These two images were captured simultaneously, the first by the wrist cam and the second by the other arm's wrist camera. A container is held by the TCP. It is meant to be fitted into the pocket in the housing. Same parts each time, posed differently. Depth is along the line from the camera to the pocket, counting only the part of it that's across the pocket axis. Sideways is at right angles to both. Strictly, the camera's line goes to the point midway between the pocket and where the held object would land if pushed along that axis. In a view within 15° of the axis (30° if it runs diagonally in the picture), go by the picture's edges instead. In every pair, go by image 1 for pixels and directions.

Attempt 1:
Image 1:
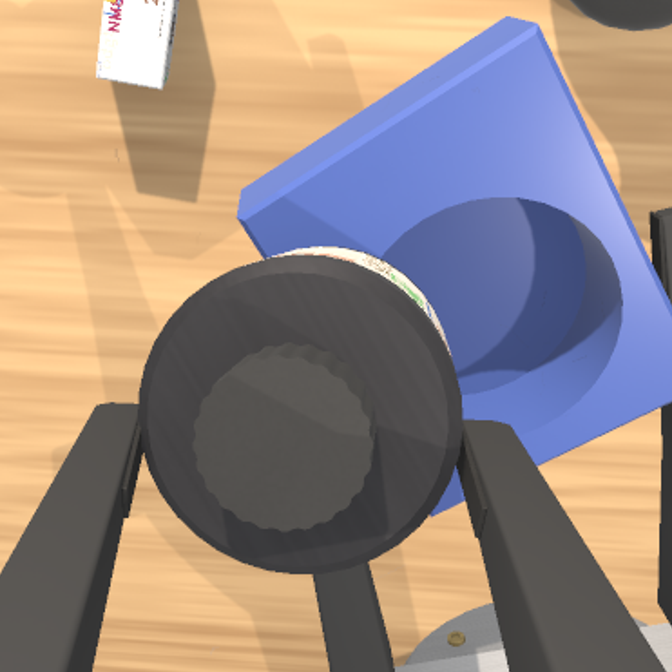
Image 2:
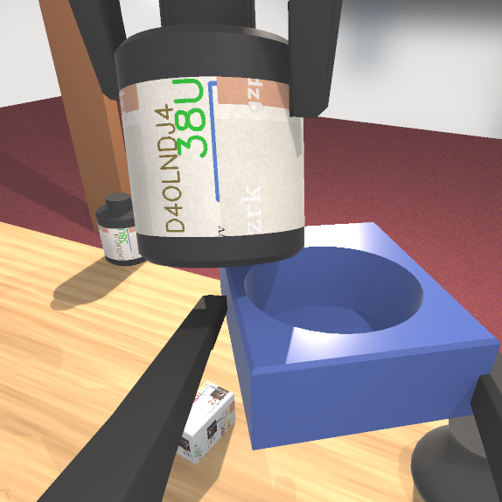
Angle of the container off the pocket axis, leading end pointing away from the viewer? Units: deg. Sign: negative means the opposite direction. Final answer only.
+16

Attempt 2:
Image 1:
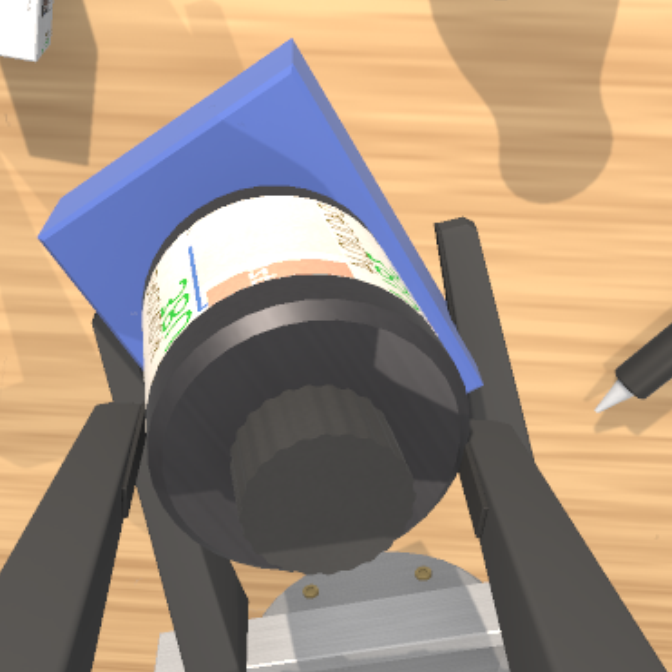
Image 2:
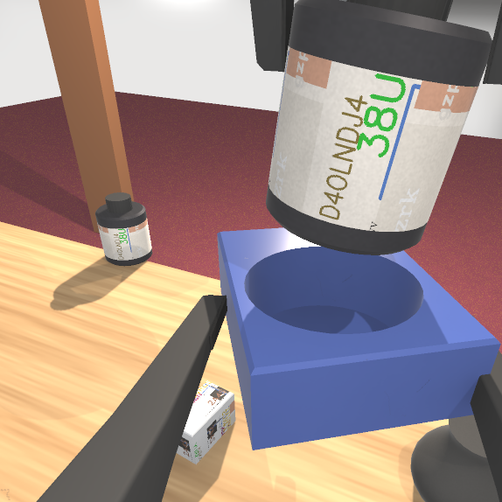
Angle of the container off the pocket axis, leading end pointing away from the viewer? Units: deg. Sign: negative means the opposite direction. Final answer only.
+1
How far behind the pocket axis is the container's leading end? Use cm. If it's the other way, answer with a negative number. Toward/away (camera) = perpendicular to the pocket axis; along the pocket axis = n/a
-1.4

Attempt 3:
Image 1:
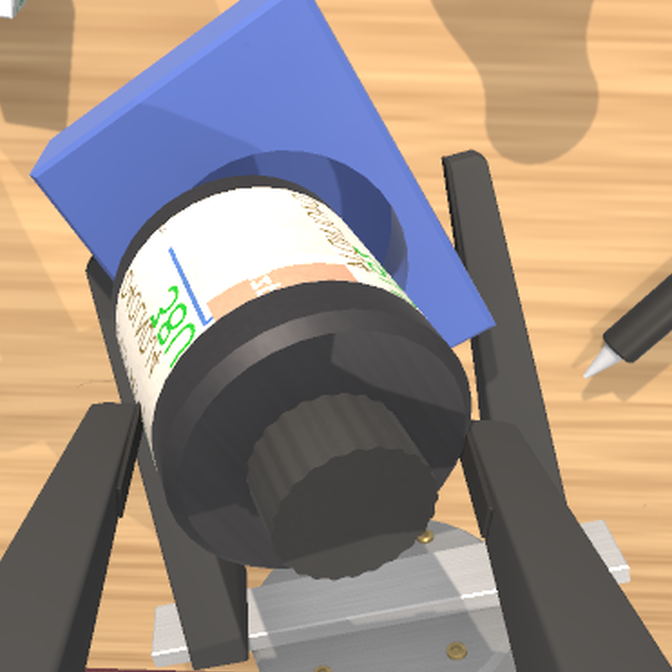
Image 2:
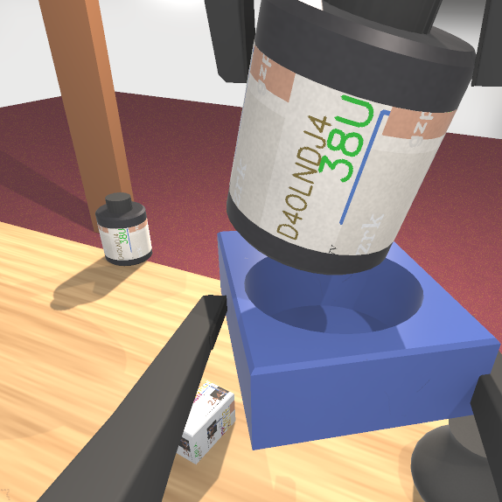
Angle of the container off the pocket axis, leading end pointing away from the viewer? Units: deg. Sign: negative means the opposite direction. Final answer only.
-5
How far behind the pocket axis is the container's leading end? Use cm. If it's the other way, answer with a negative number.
-0.4

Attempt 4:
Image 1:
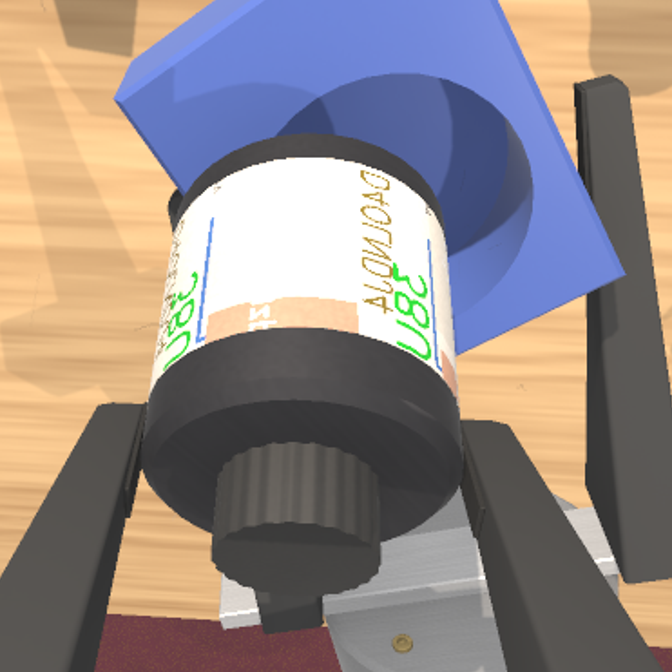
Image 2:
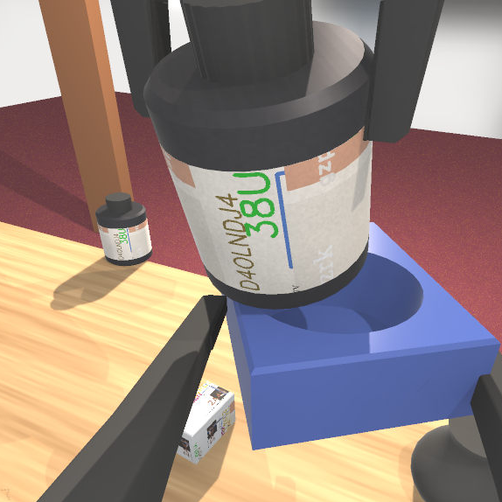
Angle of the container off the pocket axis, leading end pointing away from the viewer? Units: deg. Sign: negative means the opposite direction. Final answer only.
-18

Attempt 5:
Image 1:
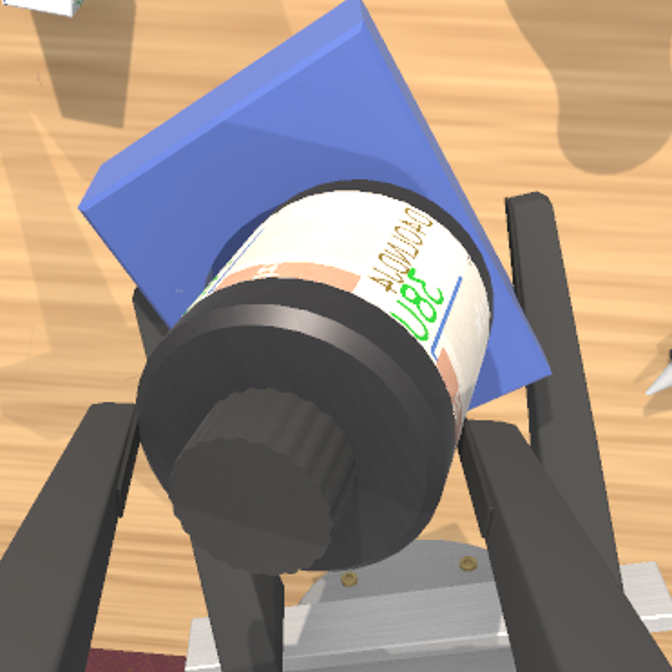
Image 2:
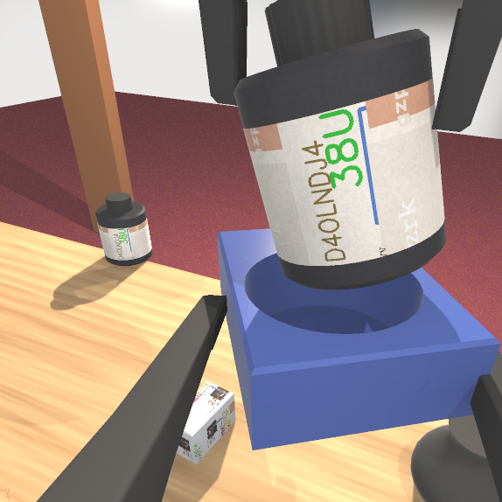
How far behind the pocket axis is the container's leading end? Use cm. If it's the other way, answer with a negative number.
-0.7

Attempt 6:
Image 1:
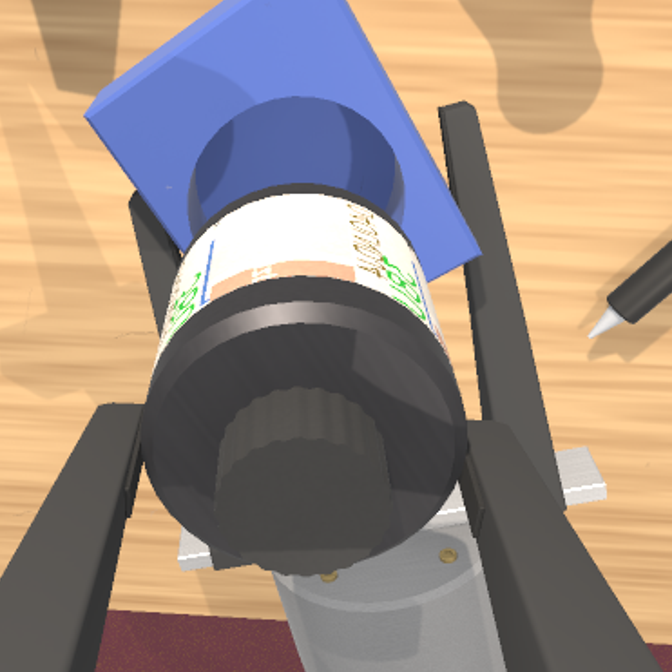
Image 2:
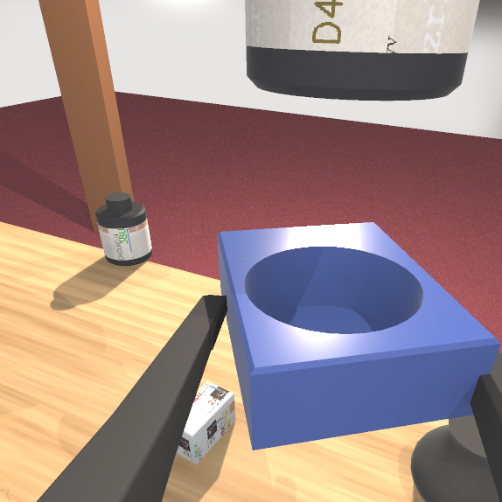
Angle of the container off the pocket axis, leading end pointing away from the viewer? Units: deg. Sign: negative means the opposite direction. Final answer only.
0
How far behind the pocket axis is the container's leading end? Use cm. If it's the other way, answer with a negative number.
0.0
